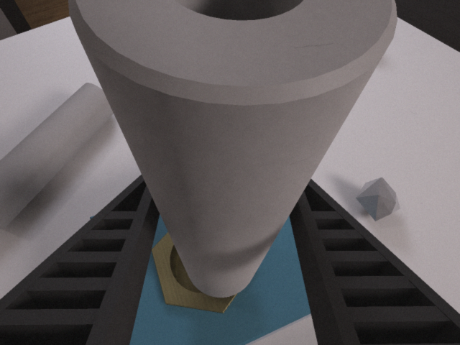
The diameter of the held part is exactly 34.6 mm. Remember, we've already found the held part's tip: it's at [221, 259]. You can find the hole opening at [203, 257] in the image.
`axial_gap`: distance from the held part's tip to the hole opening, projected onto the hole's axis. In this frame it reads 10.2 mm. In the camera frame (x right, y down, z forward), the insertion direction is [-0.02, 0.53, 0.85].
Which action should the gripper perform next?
Swing the held part's top 2 degrees up in the image, pivoting on its bottom. Move the held part 9.4 mm left and 3.8 mm up in the image. Then push it straight in.
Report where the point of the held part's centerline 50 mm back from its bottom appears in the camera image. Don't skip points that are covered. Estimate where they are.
[223, 225]
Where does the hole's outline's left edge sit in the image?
[170, 257]
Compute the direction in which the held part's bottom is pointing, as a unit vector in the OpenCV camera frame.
[-0.04, 0.49, 0.87]
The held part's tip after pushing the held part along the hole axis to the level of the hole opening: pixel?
[221, 264]
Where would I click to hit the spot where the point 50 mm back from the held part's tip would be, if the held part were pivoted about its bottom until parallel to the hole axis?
[220, 220]
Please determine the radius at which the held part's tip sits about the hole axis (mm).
10.1 mm
